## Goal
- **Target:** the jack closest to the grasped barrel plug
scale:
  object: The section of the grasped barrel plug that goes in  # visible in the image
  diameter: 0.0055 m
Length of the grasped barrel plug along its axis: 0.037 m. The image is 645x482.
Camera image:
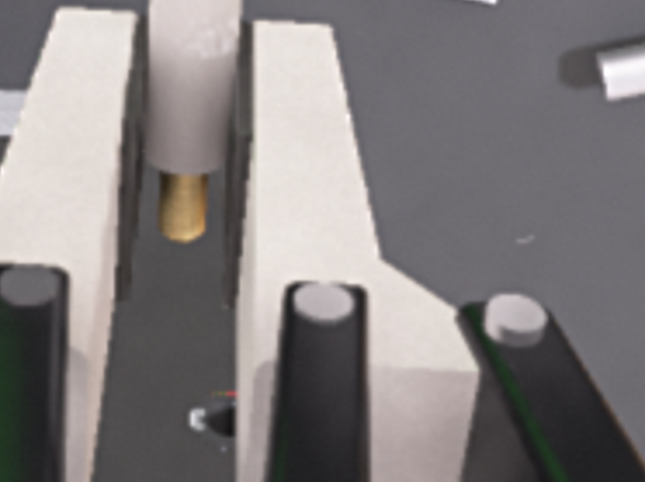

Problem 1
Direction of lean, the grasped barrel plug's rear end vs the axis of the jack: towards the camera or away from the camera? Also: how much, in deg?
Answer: 0°
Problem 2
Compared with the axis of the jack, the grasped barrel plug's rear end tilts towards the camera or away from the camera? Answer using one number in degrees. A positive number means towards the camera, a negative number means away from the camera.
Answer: 0
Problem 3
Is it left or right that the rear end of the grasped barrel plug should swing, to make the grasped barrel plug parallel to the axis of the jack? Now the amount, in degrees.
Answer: 0°
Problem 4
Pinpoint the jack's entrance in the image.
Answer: (231,420)
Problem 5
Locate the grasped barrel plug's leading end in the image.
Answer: (180,231)
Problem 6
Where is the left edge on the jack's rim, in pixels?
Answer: (206,418)
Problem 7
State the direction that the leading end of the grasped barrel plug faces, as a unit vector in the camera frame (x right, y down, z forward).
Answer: [-0.07, 0.89, 0.44]
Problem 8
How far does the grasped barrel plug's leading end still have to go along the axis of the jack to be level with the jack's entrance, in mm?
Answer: 28.0 mm
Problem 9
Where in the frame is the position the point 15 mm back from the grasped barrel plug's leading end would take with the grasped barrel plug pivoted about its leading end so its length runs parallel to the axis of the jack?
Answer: (187,120)
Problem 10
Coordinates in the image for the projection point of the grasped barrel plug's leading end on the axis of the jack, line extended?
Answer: (248,235)
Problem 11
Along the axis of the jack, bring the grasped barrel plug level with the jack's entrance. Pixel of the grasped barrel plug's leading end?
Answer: (168,416)
